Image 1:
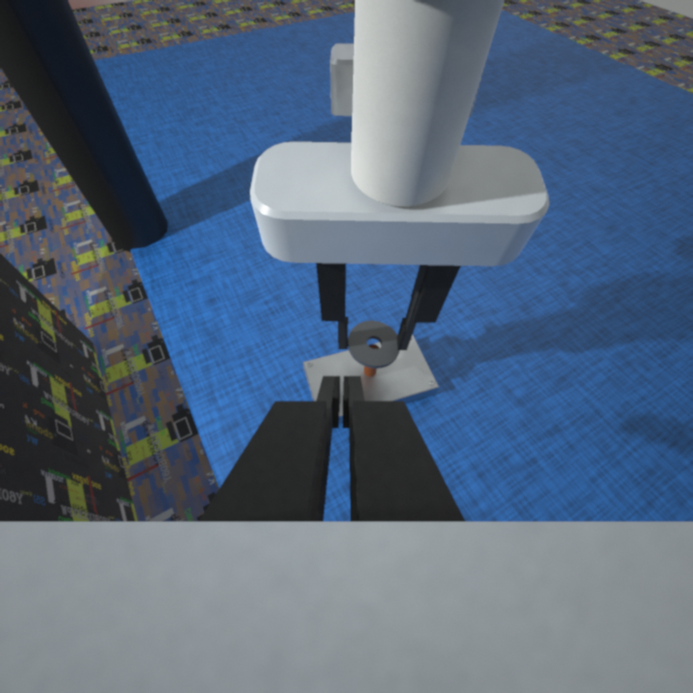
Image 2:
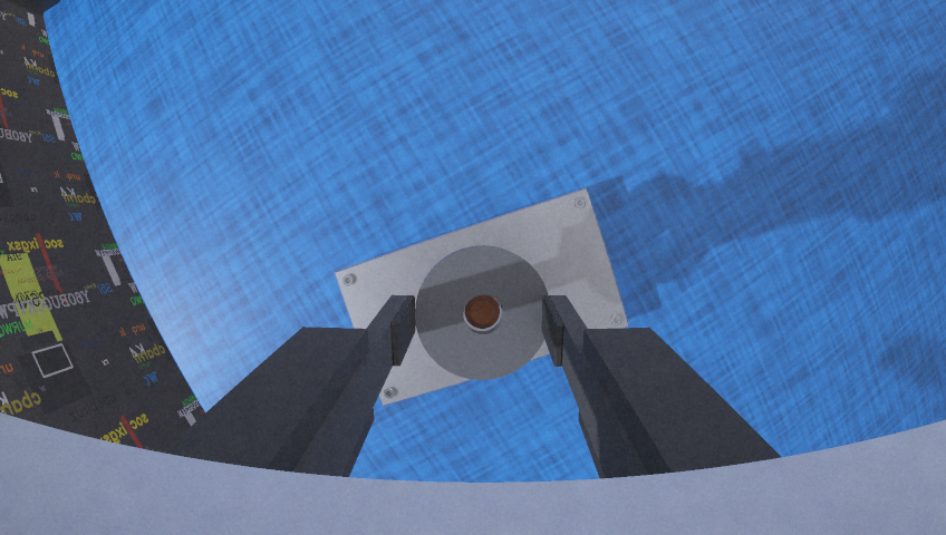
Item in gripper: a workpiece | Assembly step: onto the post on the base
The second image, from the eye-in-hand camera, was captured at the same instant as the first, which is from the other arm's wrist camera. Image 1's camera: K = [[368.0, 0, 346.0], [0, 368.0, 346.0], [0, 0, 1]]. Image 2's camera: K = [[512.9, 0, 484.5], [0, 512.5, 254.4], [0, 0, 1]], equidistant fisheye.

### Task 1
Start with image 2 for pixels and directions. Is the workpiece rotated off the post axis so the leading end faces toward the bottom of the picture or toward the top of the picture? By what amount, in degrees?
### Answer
Up, 1 degree

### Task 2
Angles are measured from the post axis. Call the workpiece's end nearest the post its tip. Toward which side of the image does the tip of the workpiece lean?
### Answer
Left

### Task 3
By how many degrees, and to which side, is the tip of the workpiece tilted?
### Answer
6° to the left
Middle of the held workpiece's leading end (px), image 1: [373, 345]
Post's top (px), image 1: [373, 348]
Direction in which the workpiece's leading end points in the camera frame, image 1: [-0.12, 0.52, 0.85]
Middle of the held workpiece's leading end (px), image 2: [482, 312]
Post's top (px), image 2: [482, 312]
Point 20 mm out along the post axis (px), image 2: [481, 323]
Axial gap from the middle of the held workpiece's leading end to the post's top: 3.7 mm
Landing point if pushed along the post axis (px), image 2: [482, 310]
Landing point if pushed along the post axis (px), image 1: [373, 347]
